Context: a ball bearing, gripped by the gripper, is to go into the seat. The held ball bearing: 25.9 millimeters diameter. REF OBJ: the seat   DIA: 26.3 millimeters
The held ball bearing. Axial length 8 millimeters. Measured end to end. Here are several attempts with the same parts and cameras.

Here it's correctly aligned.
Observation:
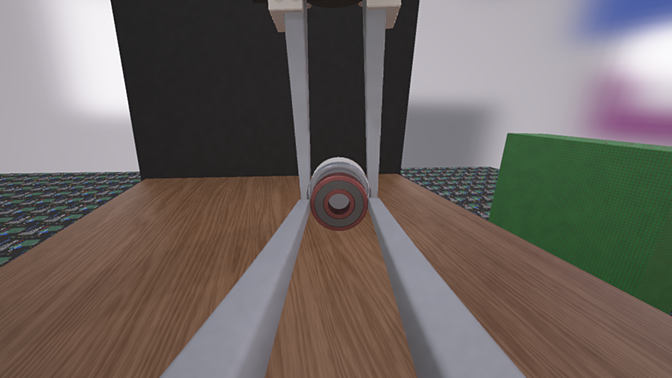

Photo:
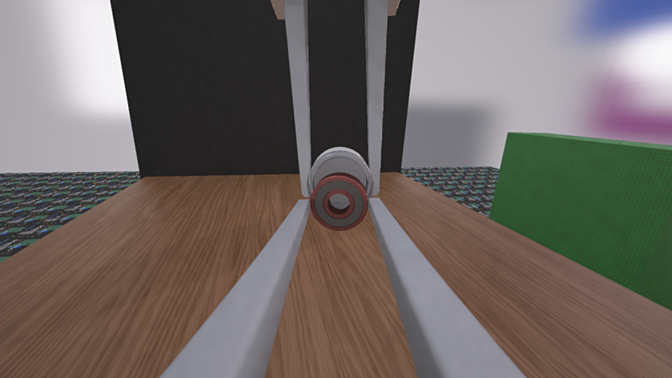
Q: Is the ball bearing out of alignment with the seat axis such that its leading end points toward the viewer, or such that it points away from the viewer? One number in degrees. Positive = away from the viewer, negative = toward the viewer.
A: 0

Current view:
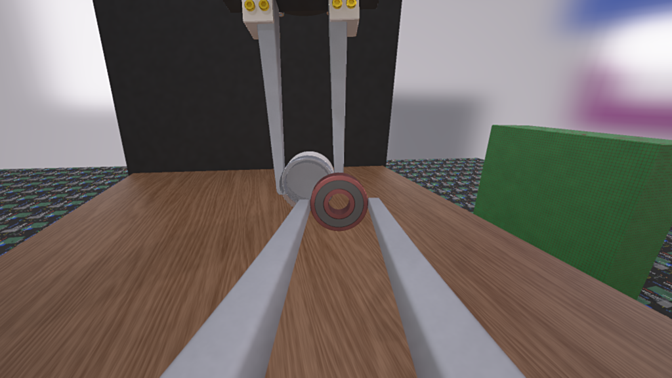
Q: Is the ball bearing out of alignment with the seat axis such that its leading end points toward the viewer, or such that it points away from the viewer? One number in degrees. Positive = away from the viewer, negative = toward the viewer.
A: +3

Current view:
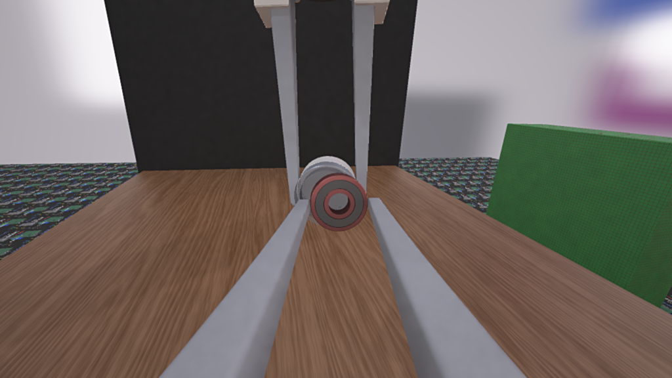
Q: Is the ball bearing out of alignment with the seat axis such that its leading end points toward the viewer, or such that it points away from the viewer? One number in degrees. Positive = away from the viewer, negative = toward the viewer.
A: +6

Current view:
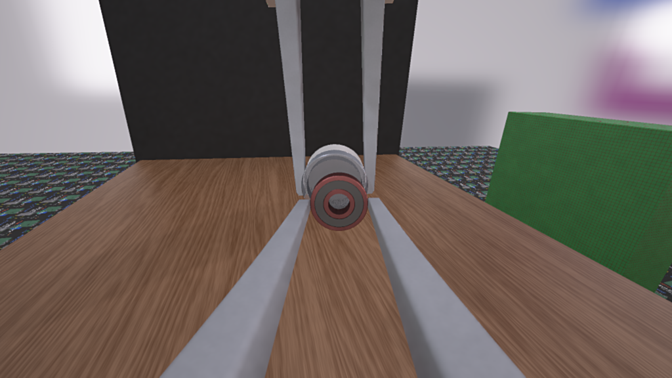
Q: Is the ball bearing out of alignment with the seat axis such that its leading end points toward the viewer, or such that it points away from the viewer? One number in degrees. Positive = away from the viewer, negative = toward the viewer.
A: +4

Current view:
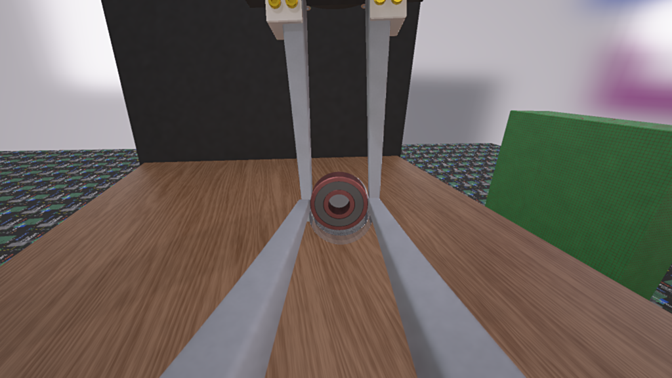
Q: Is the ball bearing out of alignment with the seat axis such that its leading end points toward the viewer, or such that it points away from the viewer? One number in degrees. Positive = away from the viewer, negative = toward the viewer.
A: 0

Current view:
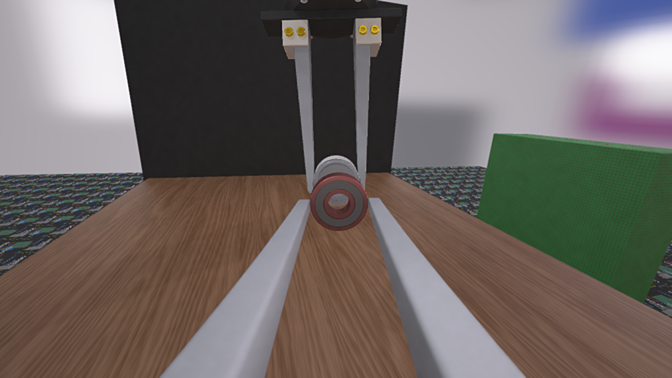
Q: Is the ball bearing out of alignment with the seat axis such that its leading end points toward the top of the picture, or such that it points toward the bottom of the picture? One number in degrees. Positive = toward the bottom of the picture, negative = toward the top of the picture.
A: 0
